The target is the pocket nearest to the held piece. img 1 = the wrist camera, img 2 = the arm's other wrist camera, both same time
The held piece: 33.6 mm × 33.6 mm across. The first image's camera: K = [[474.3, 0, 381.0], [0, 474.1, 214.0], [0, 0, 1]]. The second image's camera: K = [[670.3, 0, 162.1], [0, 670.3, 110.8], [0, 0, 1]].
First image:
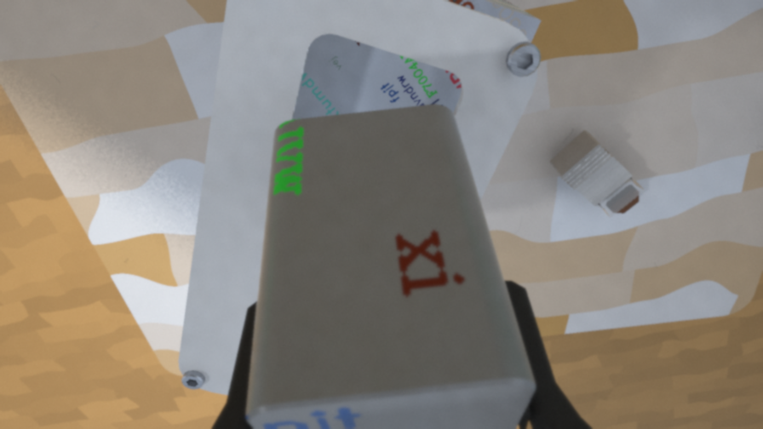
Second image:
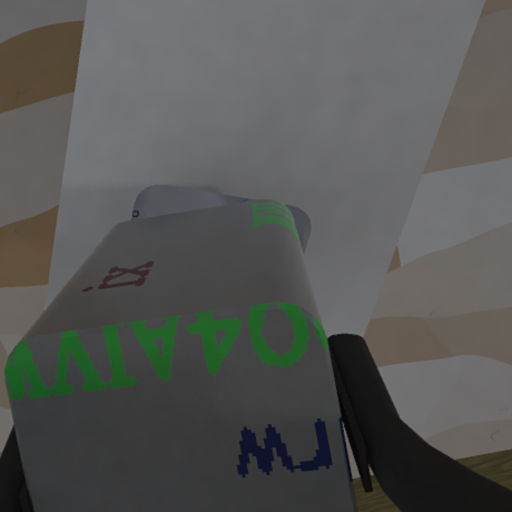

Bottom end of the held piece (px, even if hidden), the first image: (370, 177)
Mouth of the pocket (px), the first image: (369, 128)
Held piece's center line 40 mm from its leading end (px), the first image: (389, 365)
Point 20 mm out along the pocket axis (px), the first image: (368, 166)
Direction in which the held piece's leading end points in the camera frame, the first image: [-0.08, -0.76, 0.65]
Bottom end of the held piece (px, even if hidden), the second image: (210, 302)
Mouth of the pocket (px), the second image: (210, 270)
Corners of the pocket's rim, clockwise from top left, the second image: (138, 180), (317, 210), (274, 351), (111, 326)
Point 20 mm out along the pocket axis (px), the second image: (216, 339)
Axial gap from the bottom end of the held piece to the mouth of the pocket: 0.0157 m
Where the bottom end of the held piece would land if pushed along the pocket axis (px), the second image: (206, 252)
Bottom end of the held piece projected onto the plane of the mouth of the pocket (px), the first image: (371, 146)
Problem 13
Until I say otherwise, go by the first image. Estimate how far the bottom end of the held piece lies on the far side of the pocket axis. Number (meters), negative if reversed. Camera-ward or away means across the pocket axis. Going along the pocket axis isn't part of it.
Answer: 0.0044
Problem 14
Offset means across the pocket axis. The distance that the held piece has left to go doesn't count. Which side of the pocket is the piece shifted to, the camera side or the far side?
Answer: The far side, 4.4 mm.
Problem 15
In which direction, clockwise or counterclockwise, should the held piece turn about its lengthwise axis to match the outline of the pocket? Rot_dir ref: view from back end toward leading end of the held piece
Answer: Clockwise
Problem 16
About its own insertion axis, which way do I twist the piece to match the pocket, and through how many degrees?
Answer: Clockwise, through 22 degrees.
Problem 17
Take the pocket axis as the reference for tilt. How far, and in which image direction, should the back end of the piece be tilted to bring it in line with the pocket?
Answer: 5° to the left
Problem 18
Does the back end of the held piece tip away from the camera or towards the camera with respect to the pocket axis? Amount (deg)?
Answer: Away, 18°
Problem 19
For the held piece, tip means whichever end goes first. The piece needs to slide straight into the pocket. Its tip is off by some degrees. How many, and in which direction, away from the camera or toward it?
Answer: 18 degrees, toward the camera.
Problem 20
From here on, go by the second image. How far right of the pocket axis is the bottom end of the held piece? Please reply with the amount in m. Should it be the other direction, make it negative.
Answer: -0.0004
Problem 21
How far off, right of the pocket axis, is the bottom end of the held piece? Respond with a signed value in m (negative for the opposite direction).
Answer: -0.0004
